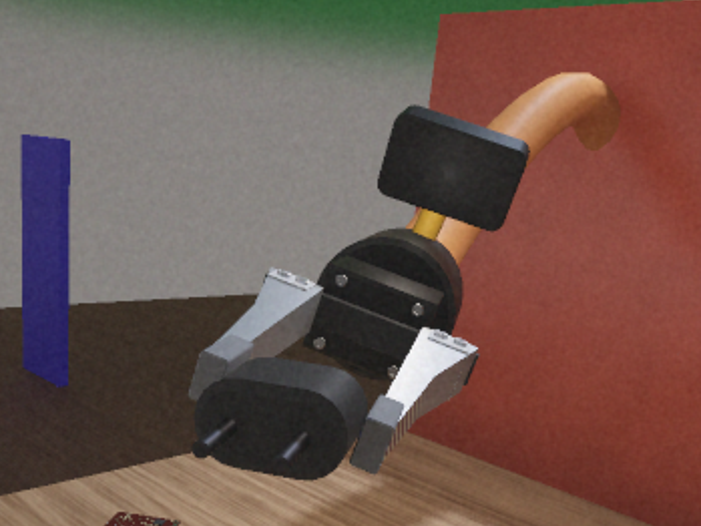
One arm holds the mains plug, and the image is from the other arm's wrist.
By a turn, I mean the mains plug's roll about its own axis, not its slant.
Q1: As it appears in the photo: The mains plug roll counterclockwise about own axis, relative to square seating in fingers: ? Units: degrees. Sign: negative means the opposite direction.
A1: 14
